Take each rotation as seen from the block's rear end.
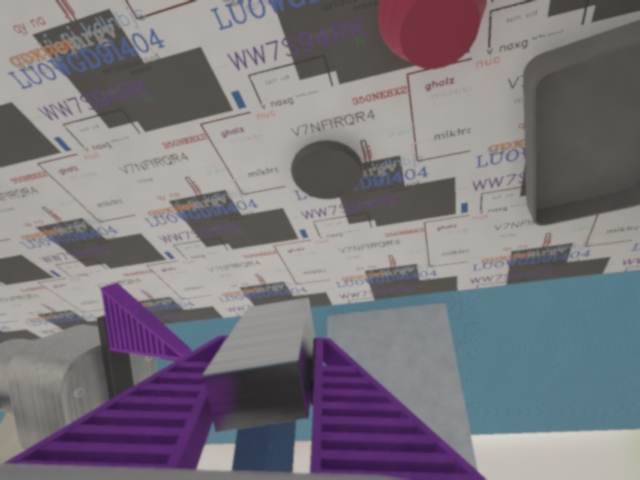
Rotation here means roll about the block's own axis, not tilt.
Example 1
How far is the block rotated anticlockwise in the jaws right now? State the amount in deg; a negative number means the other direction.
11
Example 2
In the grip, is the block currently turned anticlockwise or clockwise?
Anticlockwise
